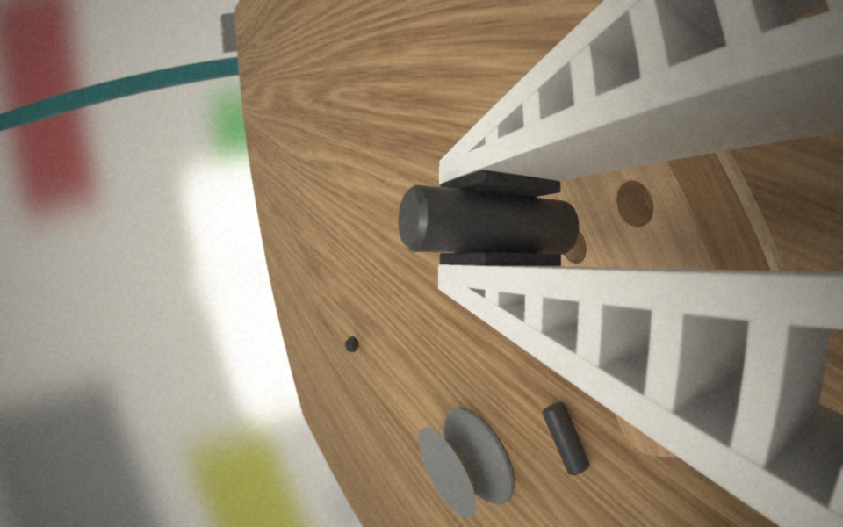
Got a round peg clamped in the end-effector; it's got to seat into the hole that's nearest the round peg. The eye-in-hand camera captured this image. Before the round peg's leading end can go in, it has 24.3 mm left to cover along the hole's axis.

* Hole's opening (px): (633, 204)
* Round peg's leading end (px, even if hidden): (563, 227)
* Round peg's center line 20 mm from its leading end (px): (479, 222)
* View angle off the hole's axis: 38 degrees
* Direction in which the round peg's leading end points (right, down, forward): [0.92, 0.01, 0.40]
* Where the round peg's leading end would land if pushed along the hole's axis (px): (633, 204)
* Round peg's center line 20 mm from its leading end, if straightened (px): (482, 254)
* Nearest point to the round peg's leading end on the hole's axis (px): (563, 227)

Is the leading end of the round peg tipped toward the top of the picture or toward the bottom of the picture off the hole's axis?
Down

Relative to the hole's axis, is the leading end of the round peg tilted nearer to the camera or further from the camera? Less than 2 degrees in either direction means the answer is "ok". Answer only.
Further

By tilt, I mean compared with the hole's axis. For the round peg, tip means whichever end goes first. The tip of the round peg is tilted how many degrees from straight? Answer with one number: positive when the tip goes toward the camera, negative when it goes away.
-3°
